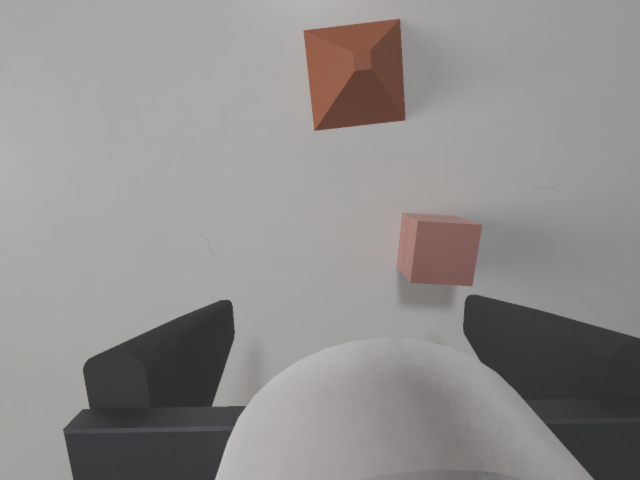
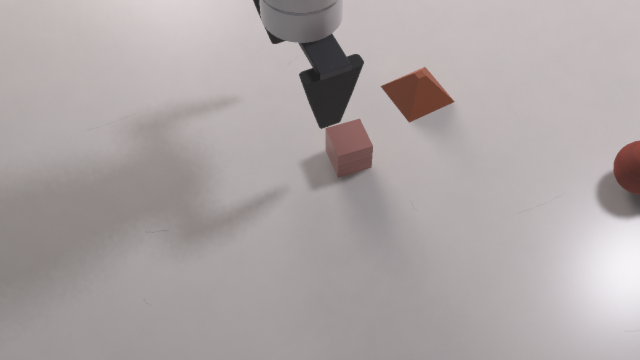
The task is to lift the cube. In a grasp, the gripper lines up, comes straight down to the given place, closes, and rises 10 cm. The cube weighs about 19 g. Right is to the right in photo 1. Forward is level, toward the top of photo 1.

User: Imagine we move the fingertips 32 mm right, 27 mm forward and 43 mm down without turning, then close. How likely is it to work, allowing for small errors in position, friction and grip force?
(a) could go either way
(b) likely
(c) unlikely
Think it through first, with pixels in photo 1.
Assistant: Open fingertips: (320, 228) and (498, 224)
Their height above the table: 10 mm
Way in: clear.
The fingers overlap it by 17 mm from their tips.
Width at the pads: 28 mm
Once gripped, the pads press on it head-on.
Weight: about 19 g
Center of mass: (435, 247), 10 mm horizontally from the middle of where it's gripped
The pads can hold that.
Answer: b

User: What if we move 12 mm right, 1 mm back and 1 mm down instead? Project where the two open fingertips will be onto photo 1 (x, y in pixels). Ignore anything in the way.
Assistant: (267, 319) and (494, 314)

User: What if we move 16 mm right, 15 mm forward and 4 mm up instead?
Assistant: (275, 284) and (517, 279)

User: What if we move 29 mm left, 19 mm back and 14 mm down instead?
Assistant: (175, 347) and (377, 342)

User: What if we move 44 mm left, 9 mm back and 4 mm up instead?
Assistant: (112, 346) and (346, 341)

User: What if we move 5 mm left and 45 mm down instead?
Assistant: (245, 280) and (415, 276)

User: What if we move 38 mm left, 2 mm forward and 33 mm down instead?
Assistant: (168, 284) and (352, 280)

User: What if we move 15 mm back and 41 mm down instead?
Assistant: (255, 311) and (426, 308)
